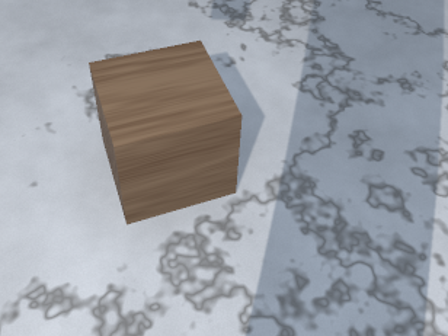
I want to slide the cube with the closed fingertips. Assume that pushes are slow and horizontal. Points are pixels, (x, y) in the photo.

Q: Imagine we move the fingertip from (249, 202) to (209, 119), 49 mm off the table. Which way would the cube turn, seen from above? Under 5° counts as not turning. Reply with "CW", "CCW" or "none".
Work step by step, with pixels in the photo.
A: In the photo, it goes mostly up.
The center of mass is at (164, 129). Projected to the push's height, it's at (163, 108).
The push's line passes right of the center of mass.
Pushing up, right of the center of mass, turns it counterclockwise.
Answer: CCW
